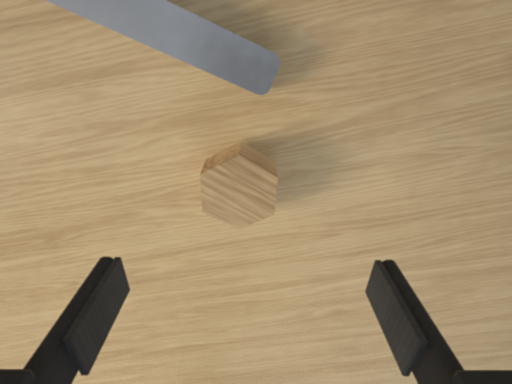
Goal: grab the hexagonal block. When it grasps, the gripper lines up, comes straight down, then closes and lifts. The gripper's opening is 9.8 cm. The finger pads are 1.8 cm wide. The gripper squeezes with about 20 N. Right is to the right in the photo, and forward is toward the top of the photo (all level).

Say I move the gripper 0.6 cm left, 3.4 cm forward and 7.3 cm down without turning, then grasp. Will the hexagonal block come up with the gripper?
No.

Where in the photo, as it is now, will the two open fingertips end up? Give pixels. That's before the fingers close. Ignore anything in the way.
[154, 134] and [324, 138]

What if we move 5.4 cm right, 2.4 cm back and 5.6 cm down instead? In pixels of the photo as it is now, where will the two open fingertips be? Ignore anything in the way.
[259, 233] and [414, 235]

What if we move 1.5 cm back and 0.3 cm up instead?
[131, 304] and [364, 306]

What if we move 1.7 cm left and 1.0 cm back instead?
[91, 289] and [325, 291]

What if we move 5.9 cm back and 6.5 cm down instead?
[182, 266] and [319, 268]
